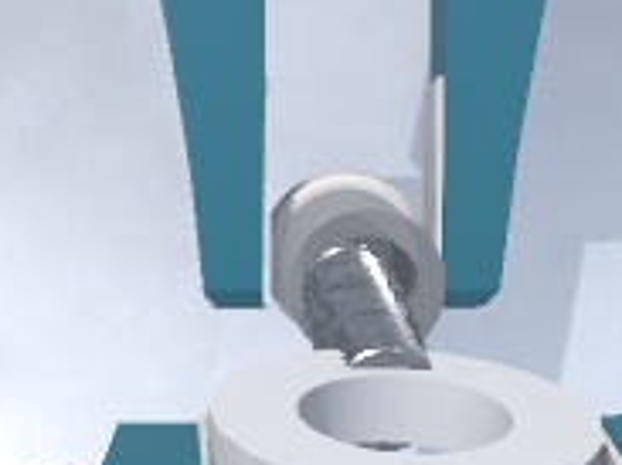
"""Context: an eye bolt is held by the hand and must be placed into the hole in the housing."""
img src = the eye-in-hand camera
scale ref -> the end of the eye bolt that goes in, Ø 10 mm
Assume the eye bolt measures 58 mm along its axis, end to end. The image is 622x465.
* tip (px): (349, 290)
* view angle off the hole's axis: 10°
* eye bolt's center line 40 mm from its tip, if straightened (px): (396, 362)
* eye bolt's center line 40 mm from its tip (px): (398, 438)
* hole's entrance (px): (367, 287)
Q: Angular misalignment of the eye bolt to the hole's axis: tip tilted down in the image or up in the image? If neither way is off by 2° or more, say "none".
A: up
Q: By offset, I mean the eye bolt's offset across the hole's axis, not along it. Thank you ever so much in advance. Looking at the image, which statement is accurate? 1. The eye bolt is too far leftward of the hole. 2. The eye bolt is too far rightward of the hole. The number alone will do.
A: 1
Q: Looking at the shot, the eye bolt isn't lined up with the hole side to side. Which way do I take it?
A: Right
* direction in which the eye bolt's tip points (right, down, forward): [-0.01, -0.42, 0.91]
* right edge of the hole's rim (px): (419, 288)
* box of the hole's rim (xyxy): [316, 236, 419, 338]
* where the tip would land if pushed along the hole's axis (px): (348, 288)
